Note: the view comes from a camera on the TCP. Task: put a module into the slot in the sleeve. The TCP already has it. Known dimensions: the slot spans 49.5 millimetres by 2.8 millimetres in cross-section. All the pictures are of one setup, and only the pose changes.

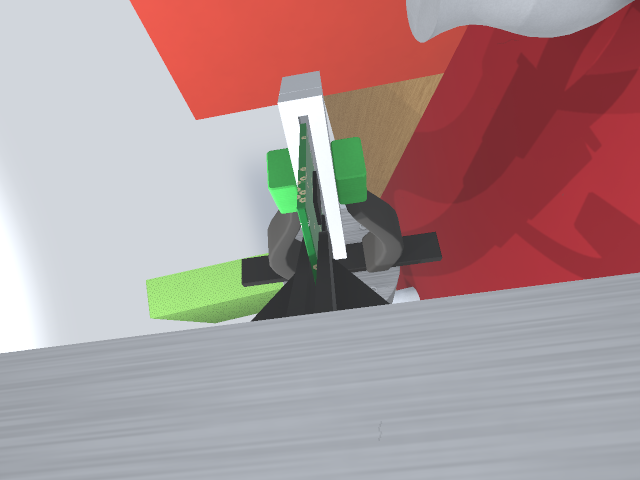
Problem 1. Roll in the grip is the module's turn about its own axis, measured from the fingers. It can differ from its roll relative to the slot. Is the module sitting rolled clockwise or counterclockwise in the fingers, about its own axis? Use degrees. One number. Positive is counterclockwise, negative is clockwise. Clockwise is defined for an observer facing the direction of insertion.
0
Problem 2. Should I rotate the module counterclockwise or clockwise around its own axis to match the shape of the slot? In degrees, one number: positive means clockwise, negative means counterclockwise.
0
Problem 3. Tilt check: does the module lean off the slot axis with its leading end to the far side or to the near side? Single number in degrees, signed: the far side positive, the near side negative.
0
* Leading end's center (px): [318, 199]
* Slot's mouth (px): [317, 192]
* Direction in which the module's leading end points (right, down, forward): [-0.03, -0.63, 0.77]

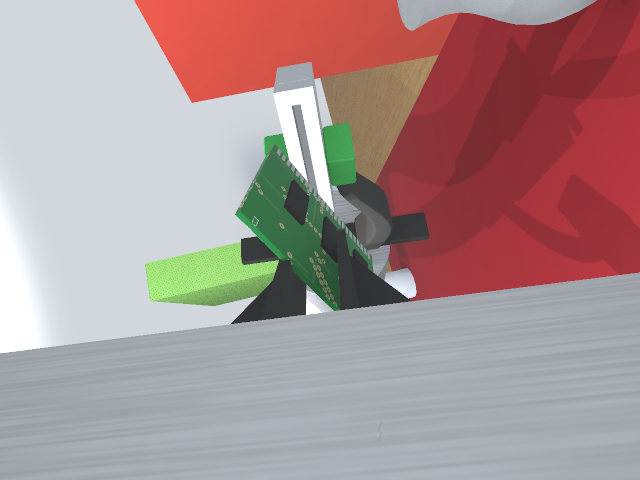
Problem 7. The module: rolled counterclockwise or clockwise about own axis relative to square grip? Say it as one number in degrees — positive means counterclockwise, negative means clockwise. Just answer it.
29
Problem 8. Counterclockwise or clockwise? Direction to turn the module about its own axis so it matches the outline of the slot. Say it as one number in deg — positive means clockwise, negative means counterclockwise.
30
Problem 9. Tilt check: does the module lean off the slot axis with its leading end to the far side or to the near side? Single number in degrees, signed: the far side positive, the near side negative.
9
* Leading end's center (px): [325, 205]
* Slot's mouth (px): [310, 175]
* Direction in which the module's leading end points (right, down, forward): [0.06, -0.55, 0.84]

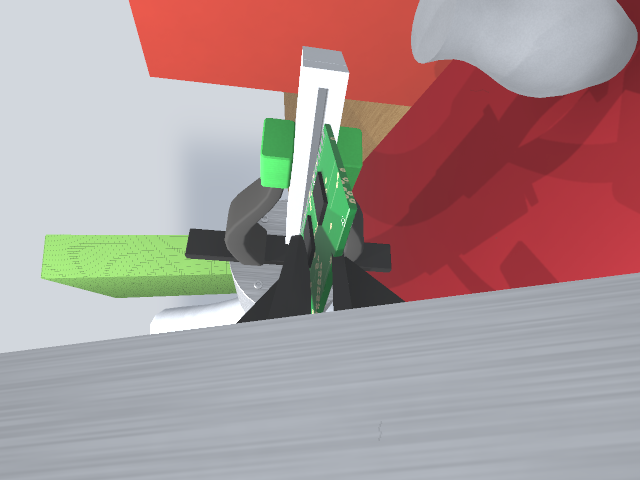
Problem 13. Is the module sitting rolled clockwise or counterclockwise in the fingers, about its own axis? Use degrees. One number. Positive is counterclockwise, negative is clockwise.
-21
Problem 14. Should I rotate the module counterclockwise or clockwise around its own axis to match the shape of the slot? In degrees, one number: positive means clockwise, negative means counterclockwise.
-4
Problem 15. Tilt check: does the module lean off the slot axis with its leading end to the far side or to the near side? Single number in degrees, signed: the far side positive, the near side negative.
0
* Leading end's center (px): [309, 199]
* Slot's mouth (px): [312, 172]
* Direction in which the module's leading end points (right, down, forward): [-0.10, -0.63, 0.77]
